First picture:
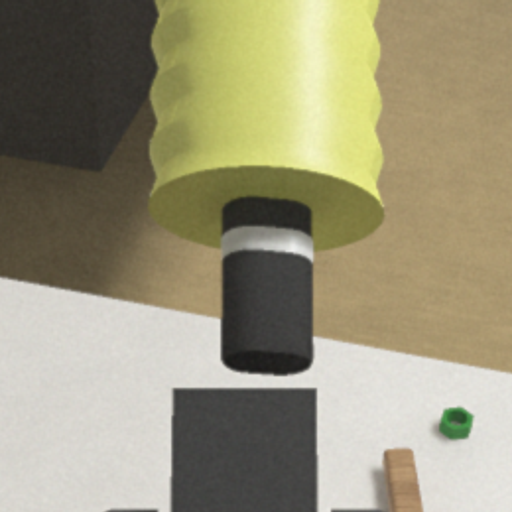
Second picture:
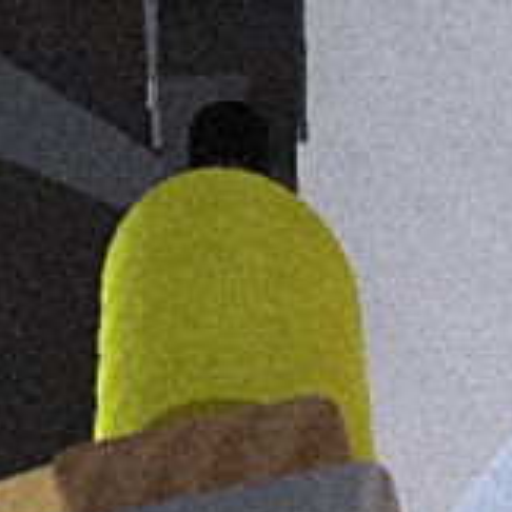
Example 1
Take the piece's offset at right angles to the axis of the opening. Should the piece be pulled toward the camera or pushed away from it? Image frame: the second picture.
pulled

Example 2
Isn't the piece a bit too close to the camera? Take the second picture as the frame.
No

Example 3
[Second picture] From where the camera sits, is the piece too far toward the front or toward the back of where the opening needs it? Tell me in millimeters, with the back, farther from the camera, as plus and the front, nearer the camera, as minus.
+2.5 mm

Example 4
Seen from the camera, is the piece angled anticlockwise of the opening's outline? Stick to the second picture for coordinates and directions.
Yes
